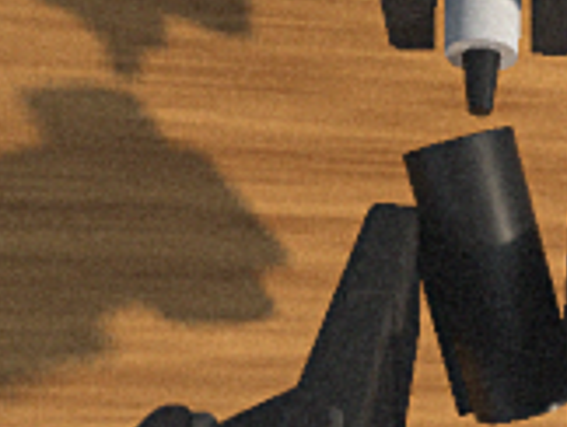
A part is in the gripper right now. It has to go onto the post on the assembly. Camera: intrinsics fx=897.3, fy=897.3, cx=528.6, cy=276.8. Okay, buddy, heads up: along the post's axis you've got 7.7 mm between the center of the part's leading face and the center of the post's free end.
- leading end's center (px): (457, 140)
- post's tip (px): (479, 111)
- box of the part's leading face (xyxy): [401, 125, 512, 154]
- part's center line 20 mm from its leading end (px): (487, 253)
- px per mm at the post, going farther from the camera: 2.3
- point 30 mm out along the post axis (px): (475, 275)
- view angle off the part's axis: 87.3°
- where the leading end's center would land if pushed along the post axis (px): (458, 97)
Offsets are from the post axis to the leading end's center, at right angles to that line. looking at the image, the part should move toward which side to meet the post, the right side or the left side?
the right side
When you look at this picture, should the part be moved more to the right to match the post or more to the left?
right
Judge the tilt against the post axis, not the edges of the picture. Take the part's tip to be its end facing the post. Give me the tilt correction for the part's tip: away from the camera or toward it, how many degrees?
Away from the camera, 19.0°
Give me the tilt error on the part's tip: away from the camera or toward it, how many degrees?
Toward the camera, 19.0°
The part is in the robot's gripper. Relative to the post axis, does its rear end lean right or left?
right
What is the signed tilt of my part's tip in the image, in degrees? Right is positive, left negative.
-16.8°
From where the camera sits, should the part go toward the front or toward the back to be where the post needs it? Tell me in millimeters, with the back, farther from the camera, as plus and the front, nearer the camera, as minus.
+5.6 mm
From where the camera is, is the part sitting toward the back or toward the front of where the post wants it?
front
